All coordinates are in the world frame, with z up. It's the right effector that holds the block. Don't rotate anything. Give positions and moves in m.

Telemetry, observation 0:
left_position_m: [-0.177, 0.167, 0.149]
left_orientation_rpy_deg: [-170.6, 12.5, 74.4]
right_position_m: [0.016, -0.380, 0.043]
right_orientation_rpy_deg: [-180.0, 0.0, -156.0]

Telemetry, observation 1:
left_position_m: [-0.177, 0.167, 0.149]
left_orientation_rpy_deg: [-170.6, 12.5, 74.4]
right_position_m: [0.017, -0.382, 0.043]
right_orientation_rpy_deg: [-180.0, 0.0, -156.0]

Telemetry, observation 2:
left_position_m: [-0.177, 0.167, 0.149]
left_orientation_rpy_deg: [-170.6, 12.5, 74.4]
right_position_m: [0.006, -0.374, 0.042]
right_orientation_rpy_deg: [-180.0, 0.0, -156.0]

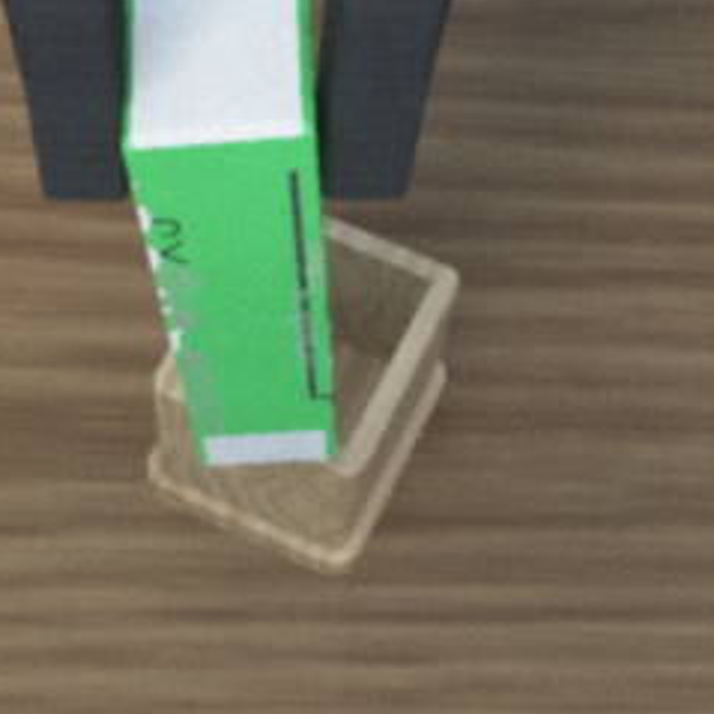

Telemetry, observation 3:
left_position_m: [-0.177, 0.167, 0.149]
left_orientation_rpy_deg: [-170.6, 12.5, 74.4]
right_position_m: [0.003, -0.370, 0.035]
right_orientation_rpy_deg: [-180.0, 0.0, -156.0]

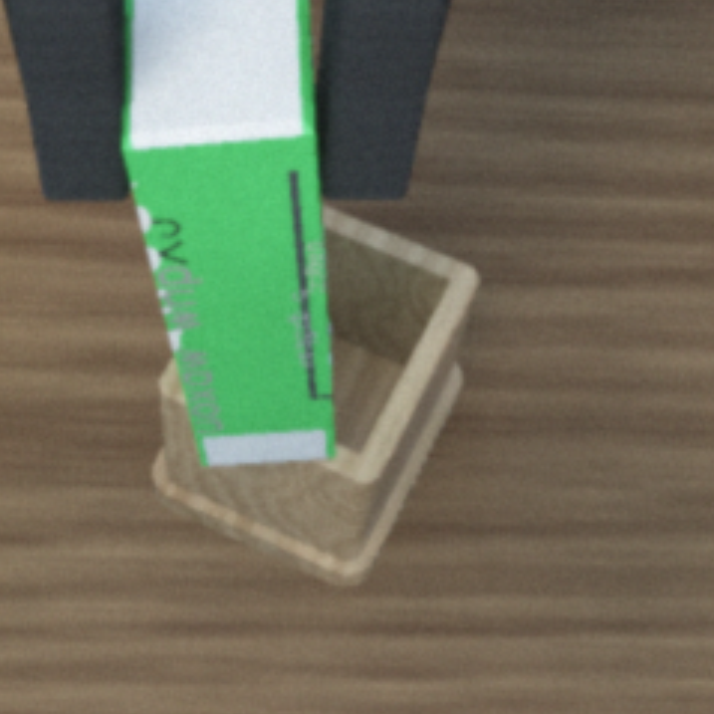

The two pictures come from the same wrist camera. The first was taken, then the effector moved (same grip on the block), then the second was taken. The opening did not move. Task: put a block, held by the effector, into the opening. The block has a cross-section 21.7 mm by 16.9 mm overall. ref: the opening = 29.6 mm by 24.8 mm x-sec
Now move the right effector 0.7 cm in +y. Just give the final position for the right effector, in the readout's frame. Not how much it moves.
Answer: [0.003, -0.363, 0.035]
